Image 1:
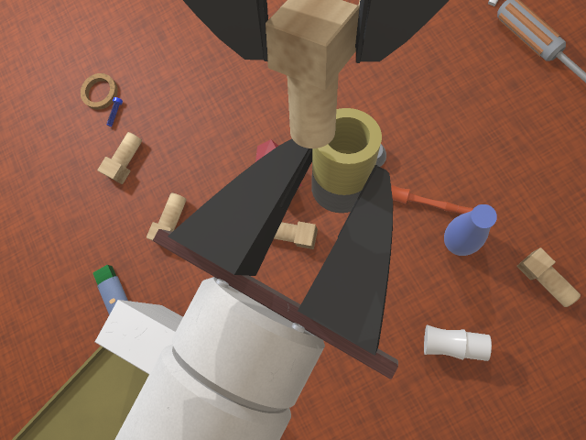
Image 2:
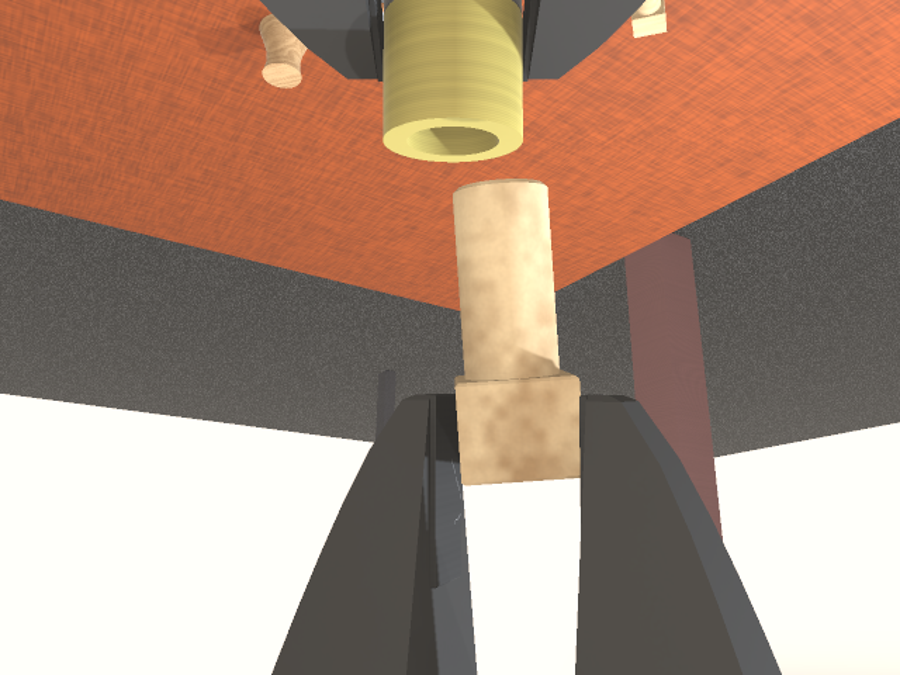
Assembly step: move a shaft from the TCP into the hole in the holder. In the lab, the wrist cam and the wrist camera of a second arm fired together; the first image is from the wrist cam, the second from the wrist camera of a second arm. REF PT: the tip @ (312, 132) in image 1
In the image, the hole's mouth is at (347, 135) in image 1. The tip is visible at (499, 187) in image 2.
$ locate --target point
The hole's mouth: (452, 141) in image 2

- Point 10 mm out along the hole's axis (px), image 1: (349, 118)
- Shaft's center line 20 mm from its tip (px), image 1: (312, 89)
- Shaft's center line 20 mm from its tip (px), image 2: (507, 307)
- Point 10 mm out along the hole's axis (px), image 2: (452, 195)
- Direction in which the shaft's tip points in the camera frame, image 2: [-0.07, -1.00, 0.00]
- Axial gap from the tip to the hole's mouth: 12.0 mm
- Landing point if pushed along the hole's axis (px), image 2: (499, 116)
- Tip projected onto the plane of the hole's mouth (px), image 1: (312, 152)
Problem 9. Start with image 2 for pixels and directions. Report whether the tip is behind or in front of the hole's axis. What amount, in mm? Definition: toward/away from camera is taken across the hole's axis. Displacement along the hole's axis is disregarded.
In front, 13.2 mm
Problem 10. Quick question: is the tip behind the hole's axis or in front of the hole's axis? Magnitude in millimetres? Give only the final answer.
In front, 13.2 mm
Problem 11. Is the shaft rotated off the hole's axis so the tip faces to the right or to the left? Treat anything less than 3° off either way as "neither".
Left
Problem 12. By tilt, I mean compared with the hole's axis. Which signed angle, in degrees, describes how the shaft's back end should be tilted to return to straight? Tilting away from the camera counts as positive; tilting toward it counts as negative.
-5°
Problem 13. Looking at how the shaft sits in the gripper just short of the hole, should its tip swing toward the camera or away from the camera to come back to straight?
Its tip should swing 5° away from the camera.
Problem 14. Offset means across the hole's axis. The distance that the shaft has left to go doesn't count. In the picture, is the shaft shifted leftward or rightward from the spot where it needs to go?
It's shifted rightward.
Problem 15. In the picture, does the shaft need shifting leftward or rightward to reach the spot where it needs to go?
It needs shifting leftward.
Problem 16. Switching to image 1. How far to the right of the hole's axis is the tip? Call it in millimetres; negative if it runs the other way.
-12.6
